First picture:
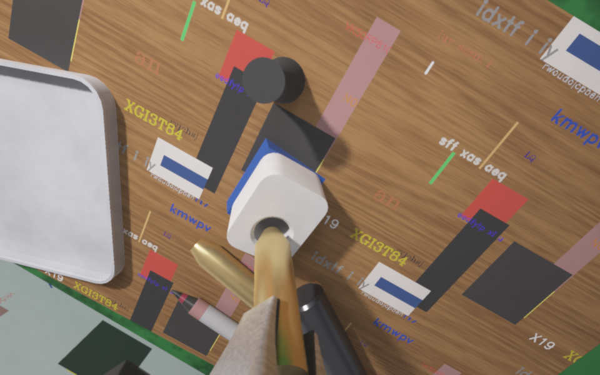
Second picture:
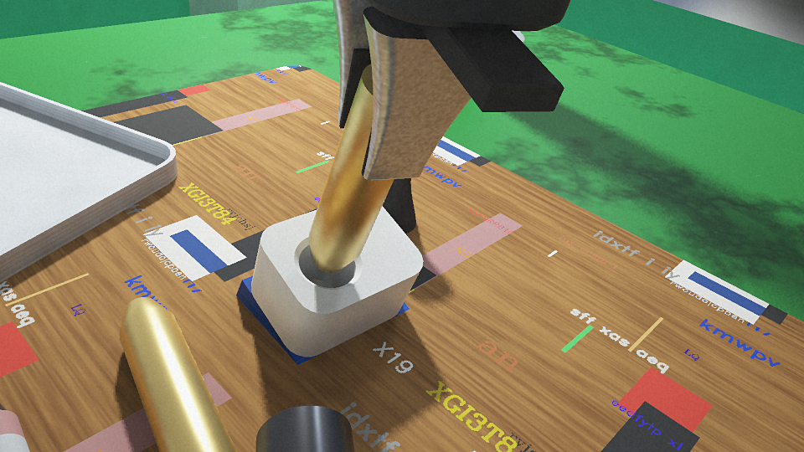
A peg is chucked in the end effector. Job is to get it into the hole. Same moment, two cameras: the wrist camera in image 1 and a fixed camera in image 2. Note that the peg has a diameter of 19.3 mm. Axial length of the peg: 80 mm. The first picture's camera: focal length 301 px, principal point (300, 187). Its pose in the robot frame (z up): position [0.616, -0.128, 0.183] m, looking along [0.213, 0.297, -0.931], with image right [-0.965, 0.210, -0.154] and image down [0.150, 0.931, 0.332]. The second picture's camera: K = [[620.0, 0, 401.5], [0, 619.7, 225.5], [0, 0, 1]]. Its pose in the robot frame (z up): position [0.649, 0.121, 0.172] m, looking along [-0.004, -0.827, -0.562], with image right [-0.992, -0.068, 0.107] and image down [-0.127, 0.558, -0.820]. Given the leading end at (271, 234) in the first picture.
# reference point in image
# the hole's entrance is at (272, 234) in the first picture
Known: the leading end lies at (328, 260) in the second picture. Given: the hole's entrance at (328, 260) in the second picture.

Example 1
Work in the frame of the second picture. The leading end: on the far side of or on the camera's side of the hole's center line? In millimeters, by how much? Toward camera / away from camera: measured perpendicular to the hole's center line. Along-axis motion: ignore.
0.0 mm

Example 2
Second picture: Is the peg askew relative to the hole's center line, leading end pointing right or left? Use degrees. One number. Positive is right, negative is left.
-2

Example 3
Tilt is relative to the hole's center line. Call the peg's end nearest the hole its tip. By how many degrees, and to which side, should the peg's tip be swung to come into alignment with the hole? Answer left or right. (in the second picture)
2 degrees, right
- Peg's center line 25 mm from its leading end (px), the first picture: (273, 266)
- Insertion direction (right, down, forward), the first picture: [-0.09, -0.48, 0.87]
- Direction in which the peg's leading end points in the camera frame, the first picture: [-0.12, -0.49, 0.86]
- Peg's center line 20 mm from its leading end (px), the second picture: (342, 225)
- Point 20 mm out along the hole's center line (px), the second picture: (341, 224)
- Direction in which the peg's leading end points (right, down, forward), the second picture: [-0.31, 0.62, 0.72]
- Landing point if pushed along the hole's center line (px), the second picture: (328, 260)
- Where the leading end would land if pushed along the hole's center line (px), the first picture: (271, 234)

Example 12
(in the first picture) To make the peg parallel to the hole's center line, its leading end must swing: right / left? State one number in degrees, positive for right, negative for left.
2

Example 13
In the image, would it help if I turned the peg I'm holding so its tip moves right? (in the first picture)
Yes
